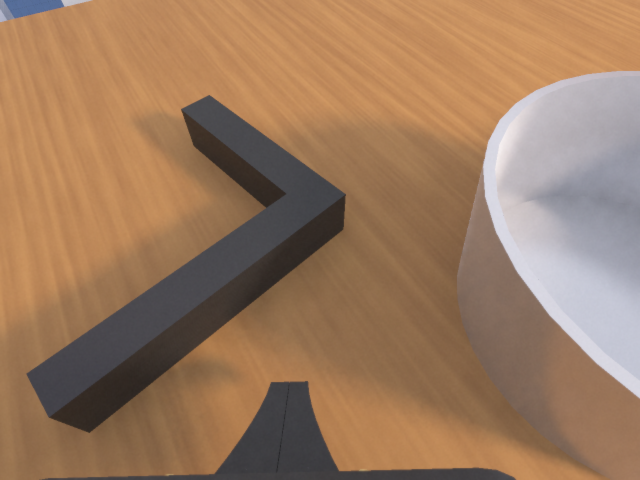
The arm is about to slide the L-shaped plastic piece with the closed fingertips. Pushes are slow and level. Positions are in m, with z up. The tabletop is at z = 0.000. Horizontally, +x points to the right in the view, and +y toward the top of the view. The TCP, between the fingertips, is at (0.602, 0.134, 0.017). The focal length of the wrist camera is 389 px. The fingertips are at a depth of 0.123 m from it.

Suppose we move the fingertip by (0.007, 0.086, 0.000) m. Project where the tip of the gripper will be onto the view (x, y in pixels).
(315, 189)

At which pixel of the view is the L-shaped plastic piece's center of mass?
(231, 227)

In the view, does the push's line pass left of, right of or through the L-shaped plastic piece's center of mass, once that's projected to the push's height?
Right of it

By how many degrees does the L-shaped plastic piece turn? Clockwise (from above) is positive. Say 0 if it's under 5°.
-13

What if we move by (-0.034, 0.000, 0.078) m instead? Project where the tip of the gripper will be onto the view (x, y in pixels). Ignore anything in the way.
(35, 249)

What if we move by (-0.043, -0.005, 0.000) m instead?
(150, 408)
